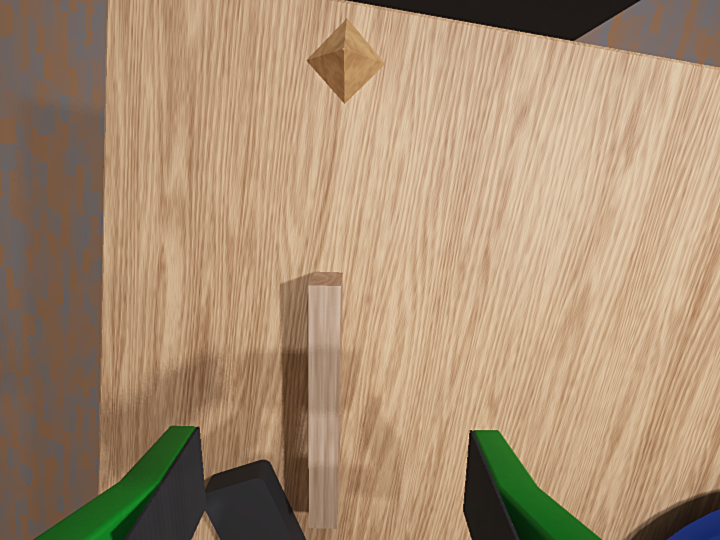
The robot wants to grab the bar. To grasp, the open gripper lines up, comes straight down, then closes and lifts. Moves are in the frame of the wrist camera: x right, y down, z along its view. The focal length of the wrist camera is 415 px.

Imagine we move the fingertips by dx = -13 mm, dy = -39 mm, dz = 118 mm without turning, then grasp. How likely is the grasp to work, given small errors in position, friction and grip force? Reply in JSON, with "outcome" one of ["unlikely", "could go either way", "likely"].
{"outcome": "unlikely"}
